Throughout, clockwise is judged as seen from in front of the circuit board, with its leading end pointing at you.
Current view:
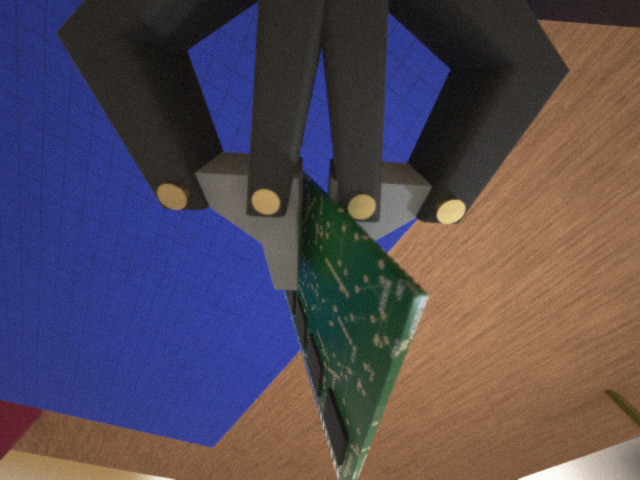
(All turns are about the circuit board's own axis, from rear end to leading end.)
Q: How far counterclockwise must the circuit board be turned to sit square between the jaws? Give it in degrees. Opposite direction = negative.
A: 18

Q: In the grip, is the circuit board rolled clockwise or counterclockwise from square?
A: Clockwise
